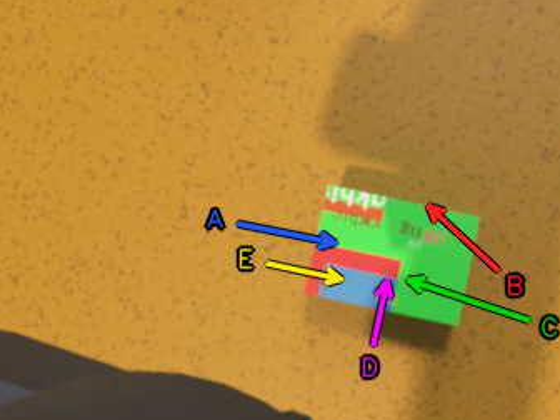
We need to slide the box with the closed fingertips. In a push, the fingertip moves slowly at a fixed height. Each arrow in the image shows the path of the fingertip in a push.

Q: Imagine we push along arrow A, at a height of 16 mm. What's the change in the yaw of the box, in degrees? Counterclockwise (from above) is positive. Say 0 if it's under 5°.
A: 0
